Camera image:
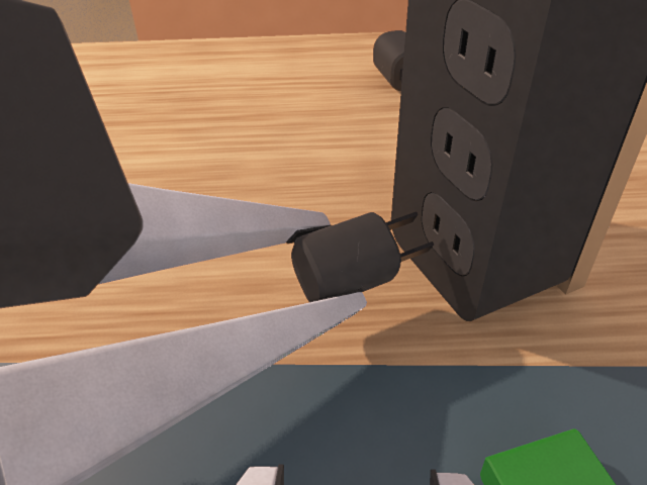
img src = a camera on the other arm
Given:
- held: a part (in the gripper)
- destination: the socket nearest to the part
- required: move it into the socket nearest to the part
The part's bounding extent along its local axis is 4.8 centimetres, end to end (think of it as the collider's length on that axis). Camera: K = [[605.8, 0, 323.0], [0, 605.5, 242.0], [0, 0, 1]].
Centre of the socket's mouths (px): (446, 234)
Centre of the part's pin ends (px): (423, 231)
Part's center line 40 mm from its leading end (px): (325, 267)
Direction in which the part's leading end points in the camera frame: [0.90, -0.32, 0.31]
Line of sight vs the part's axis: 63°
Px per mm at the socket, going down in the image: 2.7
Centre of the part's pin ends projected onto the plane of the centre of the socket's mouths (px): (439, 225)

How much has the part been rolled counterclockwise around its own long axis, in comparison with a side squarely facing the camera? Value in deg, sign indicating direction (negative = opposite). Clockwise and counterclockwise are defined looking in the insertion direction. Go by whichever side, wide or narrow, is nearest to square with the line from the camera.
16

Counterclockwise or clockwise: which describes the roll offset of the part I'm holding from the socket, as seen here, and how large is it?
Clockwise, 26°.

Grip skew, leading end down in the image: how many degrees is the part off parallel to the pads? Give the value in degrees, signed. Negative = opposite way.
-1

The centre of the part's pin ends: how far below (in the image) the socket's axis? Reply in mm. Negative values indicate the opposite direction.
-3.8

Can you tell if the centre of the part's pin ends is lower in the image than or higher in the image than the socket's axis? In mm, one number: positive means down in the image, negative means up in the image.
-3.8

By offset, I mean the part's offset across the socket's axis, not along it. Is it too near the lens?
No

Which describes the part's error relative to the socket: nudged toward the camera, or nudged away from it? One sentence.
It's nudged away from the camera.
